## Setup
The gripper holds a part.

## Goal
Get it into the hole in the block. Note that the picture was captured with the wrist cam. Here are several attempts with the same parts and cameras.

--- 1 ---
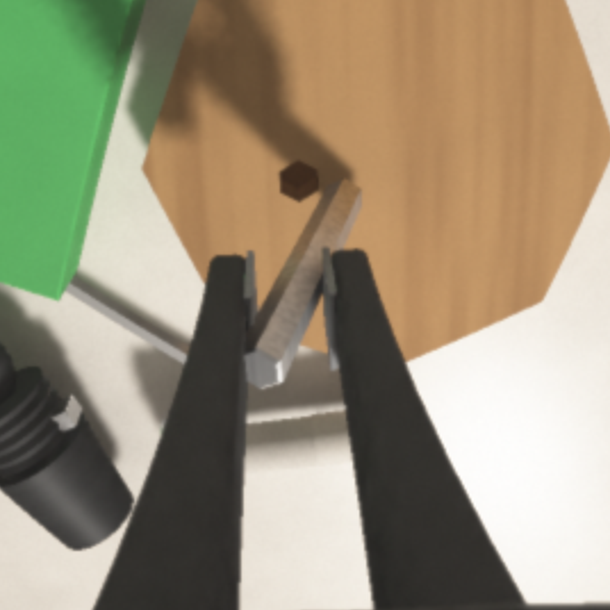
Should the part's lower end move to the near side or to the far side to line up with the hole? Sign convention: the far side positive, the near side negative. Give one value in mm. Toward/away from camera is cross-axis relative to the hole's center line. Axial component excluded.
-4.1
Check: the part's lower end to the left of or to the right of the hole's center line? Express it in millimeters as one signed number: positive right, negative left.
8.3
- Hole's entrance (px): (298, 181)
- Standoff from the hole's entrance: 1.3 mm

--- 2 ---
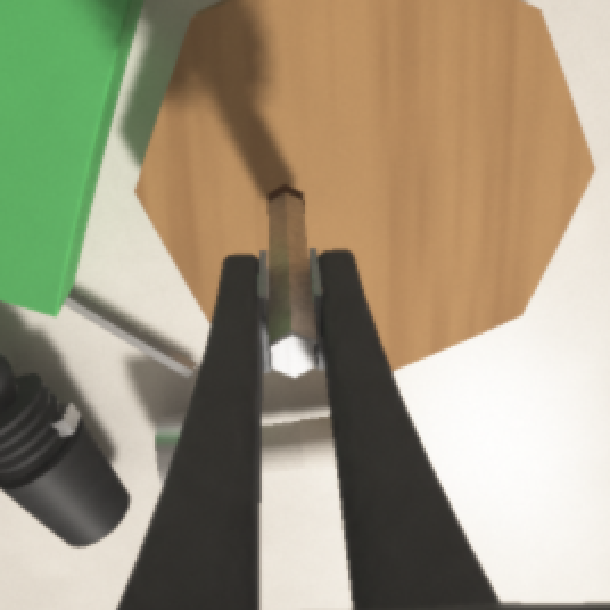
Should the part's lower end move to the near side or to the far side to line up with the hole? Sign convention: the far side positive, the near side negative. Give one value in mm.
0.0
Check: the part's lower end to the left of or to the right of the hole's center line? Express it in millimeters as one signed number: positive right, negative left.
0.0
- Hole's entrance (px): (285, 204)
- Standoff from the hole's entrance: 3.3 mm

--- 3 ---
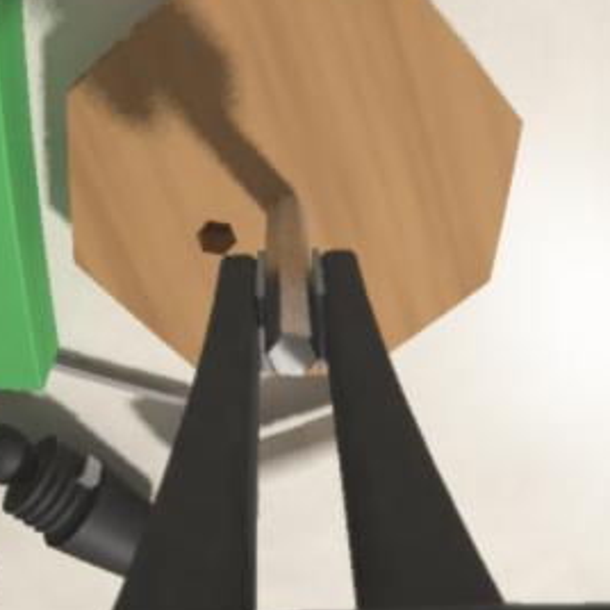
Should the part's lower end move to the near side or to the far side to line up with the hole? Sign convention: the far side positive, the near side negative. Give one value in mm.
6.9
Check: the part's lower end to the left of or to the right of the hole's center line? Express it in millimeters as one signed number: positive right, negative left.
13.8
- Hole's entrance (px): (216, 238)
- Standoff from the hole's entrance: 0.9 mm
